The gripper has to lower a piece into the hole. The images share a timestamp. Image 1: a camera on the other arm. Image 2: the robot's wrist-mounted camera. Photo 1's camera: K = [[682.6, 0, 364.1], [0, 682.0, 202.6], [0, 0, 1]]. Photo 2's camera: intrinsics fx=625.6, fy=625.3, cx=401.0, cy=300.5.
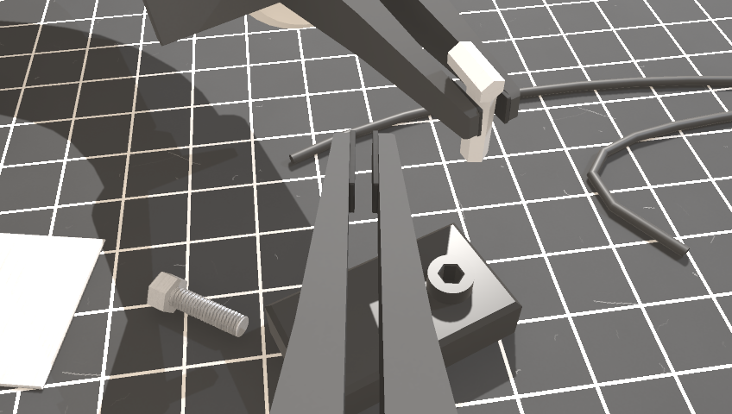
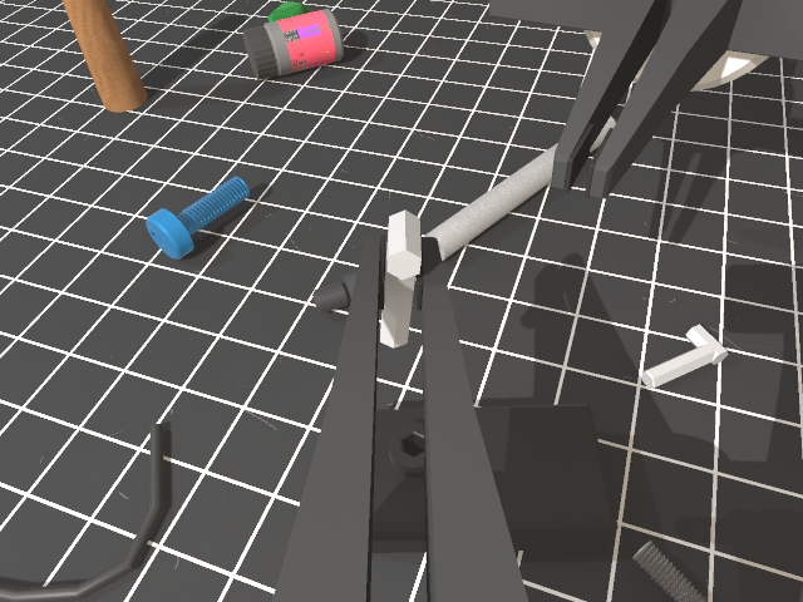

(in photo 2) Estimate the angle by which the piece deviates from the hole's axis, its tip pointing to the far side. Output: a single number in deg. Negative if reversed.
-7
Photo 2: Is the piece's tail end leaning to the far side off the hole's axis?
Yes
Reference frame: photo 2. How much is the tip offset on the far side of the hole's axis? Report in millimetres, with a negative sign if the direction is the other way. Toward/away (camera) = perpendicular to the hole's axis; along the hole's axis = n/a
-1.0
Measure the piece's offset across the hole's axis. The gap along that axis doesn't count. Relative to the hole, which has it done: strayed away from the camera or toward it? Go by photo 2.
toward
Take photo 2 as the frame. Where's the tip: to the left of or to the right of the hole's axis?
Left
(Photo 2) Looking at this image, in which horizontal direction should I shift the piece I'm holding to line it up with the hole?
To the right.
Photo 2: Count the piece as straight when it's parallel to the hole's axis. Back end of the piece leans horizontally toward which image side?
Right
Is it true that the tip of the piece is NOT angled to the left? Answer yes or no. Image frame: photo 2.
no
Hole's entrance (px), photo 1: (451, 273)
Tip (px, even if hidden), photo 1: (473, 153)
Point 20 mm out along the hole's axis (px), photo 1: (456, 236)
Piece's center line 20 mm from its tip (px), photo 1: (479, 107)
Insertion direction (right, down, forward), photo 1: [0.01, 0.66, 0.75]
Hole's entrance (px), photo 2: (413, 444)
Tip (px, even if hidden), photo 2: (393, 338)
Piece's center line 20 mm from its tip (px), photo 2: (400, 273)
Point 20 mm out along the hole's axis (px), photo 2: (411, 409)
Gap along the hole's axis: 53.9 mm
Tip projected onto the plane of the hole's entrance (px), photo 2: (404, 448)
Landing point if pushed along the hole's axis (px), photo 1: (456, 267)
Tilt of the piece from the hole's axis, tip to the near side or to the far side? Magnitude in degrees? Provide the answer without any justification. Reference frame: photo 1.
11° to the far side
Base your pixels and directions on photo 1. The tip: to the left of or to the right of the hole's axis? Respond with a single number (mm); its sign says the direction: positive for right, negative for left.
1.3
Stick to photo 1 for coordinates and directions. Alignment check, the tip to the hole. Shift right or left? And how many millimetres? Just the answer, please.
1.3 mm left
